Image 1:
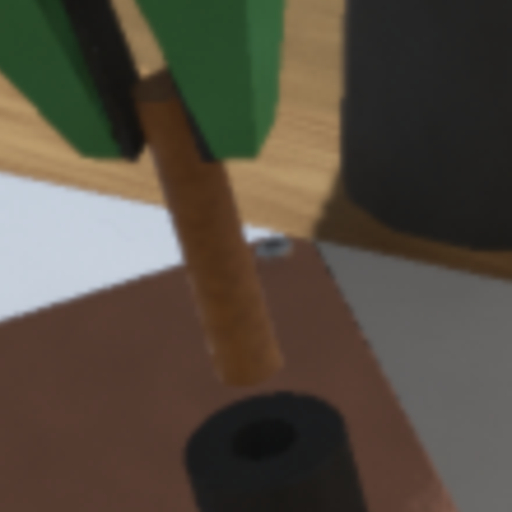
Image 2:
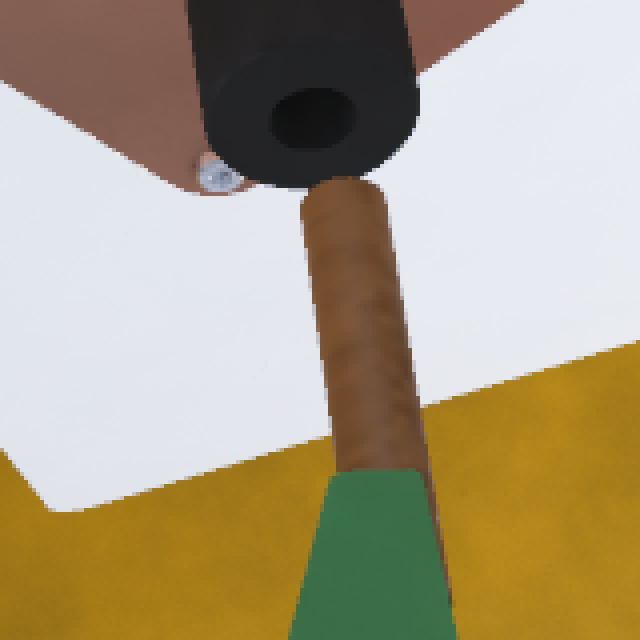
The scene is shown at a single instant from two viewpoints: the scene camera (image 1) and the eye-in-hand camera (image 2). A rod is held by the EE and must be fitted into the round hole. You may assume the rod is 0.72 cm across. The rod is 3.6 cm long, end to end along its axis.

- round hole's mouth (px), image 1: (263, 439)
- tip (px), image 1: (249, 367)
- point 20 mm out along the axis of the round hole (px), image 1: (222, 290)
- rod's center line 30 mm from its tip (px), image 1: (181, 137)
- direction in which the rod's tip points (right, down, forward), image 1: [0.30, 0.83, 0.47]
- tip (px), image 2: (343, 206)
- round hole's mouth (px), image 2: (313, 119)
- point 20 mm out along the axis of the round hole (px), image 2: (349, 323)
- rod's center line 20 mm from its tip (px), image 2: (376, 418)
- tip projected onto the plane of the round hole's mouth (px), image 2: (327, 117)
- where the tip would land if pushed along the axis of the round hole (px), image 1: (267, 432)
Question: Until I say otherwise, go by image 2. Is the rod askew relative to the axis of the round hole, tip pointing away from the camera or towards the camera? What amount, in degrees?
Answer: away, 0.4 degrees
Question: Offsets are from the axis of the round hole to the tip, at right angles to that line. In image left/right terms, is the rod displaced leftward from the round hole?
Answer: No
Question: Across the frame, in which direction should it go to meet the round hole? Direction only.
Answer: left
